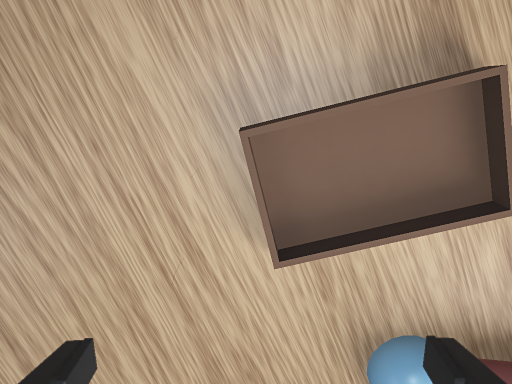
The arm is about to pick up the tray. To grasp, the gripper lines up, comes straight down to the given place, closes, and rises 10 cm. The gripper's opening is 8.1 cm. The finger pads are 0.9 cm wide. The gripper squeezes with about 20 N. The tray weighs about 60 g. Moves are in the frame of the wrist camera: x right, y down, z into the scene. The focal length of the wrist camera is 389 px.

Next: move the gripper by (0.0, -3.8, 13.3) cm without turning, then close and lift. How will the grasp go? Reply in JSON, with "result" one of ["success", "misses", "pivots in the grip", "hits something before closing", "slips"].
{"result": "success"}

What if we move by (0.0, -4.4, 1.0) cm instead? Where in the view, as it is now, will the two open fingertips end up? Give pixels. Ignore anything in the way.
(109, 178) and (406, 175)

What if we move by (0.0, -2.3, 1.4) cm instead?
(116, 251) and (402, 249)

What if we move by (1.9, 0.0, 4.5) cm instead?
(198, 301) and (421, 299)

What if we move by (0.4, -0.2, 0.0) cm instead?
(113, 346) and (441, 343)
